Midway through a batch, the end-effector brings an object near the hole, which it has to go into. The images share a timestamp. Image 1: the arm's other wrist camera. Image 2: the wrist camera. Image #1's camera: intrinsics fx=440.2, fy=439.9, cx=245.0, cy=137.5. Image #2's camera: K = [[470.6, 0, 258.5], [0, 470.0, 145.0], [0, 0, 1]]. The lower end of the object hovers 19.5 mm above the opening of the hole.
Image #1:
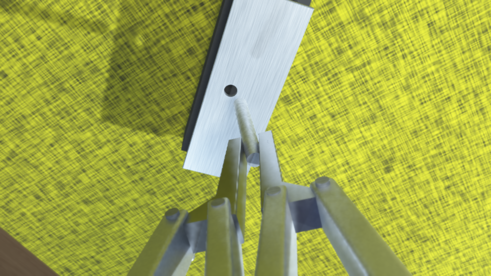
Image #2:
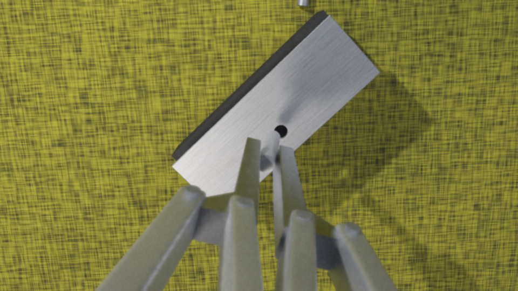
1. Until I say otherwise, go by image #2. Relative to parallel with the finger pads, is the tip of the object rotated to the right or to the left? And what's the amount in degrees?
6° right
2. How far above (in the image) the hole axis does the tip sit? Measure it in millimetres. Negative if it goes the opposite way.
1.0
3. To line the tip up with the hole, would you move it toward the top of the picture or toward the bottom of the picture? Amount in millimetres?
1.0 mm down
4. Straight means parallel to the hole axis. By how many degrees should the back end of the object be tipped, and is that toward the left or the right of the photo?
6°, toward the right.
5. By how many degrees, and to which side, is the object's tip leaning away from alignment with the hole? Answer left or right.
6 degrees, right
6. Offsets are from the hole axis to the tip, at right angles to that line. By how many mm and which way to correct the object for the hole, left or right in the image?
5.2 mm right
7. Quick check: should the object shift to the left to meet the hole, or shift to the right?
It should shift to the right.
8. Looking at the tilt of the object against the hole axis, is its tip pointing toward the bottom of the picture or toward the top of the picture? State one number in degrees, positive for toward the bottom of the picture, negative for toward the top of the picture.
1
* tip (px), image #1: (240, 104)
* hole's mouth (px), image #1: (230, 90)
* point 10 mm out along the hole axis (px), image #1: (230, 98)
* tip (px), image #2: (273, 137)
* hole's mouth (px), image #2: (280, 131)
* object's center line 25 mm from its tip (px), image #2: (270, 147)
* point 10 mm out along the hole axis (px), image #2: (282, 135)
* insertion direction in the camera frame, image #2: [-0.02, -0.23, 0.97]
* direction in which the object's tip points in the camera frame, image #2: [0.08, -0.20, 0.98]
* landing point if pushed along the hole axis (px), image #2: (271, 129)
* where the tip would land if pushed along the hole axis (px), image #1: (239, 88)
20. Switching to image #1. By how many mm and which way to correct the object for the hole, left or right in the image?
5.0 mm left
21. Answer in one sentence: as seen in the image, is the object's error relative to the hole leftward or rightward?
Its error is rightward.
